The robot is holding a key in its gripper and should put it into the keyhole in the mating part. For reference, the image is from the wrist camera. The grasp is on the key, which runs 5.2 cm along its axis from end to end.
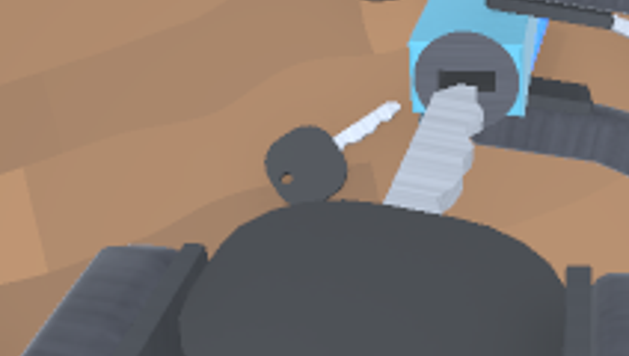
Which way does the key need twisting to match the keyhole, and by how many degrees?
Counterclockwise, 7°
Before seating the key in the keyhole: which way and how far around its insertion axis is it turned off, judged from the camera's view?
clockwise 7°
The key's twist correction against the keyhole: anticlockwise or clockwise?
The twist correction is anticlockwise.
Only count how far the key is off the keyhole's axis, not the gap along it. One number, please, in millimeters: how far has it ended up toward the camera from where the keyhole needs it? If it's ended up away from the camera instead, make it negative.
+1.6 mm
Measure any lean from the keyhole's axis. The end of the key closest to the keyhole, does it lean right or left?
It leans right.
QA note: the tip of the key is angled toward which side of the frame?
Right
